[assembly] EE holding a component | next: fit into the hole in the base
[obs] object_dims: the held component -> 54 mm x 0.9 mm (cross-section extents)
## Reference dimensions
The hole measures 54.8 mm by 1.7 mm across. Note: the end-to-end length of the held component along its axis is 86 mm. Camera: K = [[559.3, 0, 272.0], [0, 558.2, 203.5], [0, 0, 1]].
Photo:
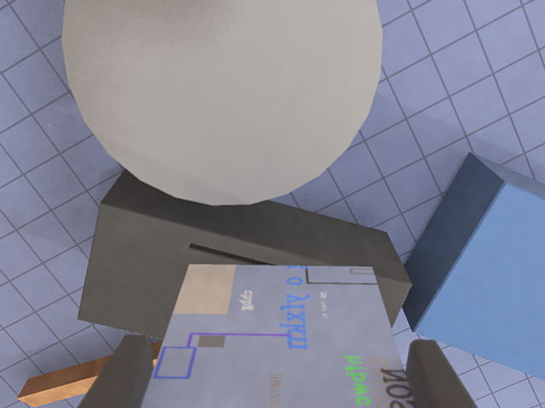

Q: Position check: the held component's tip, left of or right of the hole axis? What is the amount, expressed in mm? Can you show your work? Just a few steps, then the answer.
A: Tip at (280, 266), hole at (274, 267)
Gap along the axis ≈ 9.4 mm
Pushed straight in, it lands at (279, 252)
Its miss has a component of 6.0 px right
Scale that way ≈ 3.19 px/mm
Offset = 6.0 / 3.19 = 1.9 mm
Final answer: Right, 1.9 mm
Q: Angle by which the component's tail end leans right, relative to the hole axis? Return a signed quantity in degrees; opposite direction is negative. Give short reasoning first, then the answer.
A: Tip at (280, 266)
50 mm back along its center line: (279, 376)
If it were straight, that would be at (287, 378)
The difference has a component of 7.8 px left
At about 4.69 px/mm, that's 7.8 / 4.69 = 1.7 mm
Its tail end leans asin(1.7 / 50) = 2° that way, so its tip points right
Final answer: -2
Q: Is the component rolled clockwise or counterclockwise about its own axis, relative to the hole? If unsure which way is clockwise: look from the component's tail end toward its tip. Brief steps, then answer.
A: Across its tip, its midline runs from (194, 265) to (367, 267)
Matched to the hole, that would run from (196, 243) to (362, 289)
So it's rolled about 16° counterclockwise
Final answer: Counterclockwise
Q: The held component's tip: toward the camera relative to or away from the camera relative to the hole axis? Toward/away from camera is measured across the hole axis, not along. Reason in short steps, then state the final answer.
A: Tip at (280, 266), hole at (274, 267)
Gap along the axis ≈ 9.4 mm
Pushed straight in, it lands at (279, 252)
Its miss has a component of 15.1 px toward the camera
Scale that way ≈ 2.83 px/mm
Offset = 15.1 / 2.83 = 5.3 mm
Final answer: Toward
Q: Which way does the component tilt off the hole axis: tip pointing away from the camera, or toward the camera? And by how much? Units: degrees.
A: Away, 1°
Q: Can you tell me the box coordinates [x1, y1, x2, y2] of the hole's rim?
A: [191, 243, 354, 290]
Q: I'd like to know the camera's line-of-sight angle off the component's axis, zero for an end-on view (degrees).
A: 28°
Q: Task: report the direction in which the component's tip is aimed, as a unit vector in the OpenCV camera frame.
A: [0.02, -0.36, 0.93]
